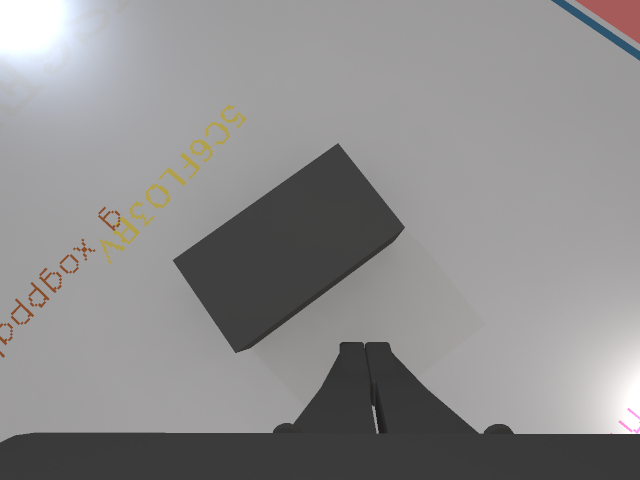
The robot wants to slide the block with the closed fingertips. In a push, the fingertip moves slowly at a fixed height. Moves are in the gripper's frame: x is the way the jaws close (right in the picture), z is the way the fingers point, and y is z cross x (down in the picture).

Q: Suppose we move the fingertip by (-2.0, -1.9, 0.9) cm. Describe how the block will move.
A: It slides, and turns clockwise by about 20° (seen from above).

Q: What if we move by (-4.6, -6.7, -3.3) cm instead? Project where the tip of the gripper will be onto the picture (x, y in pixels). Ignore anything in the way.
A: (133, 105)

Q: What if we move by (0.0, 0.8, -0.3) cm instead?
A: (364, 381)

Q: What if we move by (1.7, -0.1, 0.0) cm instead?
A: (423, 349)
